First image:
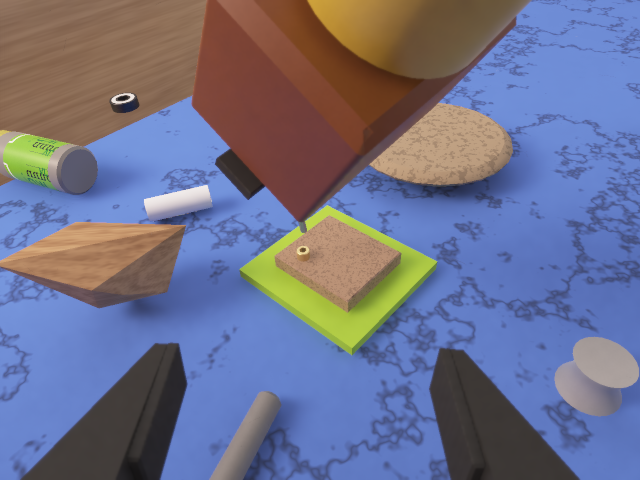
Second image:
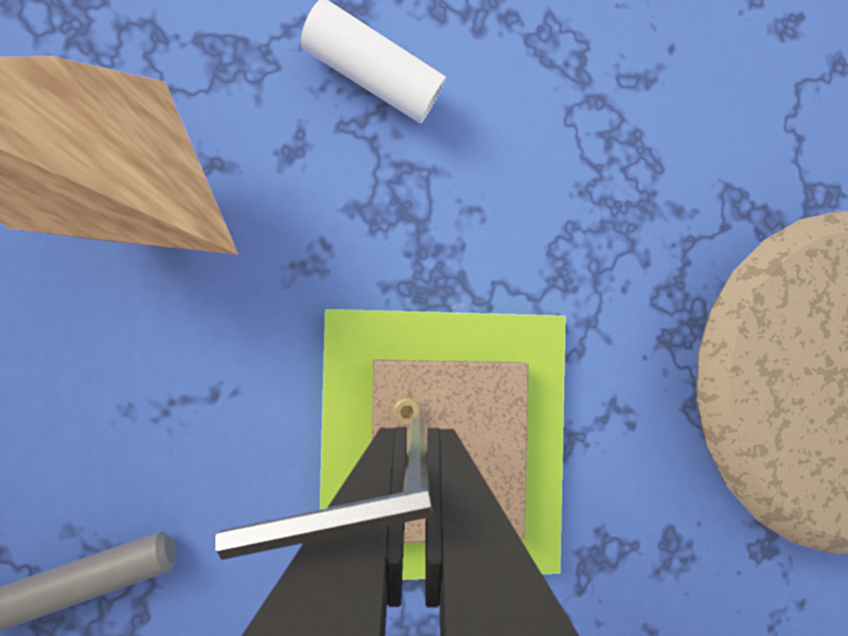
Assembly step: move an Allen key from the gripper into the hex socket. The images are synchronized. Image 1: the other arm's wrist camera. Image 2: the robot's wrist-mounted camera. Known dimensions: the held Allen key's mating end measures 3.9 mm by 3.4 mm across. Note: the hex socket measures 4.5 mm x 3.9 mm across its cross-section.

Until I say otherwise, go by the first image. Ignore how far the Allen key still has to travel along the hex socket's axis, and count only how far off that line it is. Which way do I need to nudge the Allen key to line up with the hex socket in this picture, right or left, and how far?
Left, 1.5 mm
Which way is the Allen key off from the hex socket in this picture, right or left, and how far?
Right, 1.5 mm
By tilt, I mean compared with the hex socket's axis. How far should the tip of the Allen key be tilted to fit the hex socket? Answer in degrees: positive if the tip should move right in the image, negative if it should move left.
-7°
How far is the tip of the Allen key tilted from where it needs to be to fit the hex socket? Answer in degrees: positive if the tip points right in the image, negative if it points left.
+7°
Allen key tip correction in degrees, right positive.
-7
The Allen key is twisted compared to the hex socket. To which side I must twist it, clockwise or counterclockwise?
Clockwise
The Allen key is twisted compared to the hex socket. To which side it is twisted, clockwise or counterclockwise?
Counterclockwise
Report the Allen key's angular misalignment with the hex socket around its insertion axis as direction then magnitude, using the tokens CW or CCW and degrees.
CCW 12
